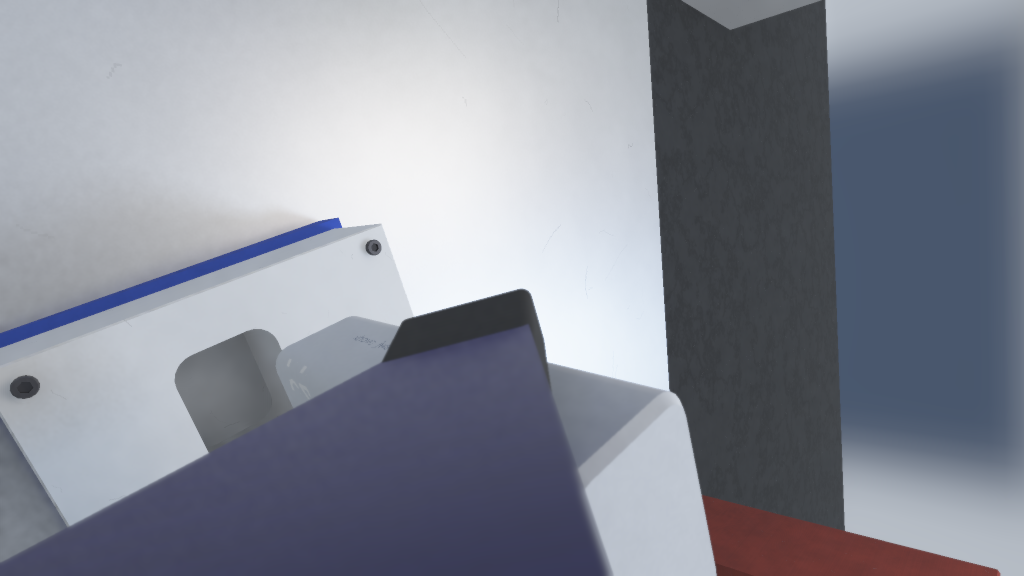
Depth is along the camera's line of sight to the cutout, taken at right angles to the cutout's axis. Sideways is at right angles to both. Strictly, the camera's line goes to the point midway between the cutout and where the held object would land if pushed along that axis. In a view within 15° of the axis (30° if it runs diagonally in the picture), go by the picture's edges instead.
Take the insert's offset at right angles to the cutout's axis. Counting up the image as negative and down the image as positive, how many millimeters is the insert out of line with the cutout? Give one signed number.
-11 mm
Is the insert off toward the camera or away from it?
away
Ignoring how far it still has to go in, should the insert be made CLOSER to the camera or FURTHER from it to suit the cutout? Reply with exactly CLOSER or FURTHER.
CLOSER
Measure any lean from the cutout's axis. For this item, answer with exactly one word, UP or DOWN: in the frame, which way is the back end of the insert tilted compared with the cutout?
DOWN
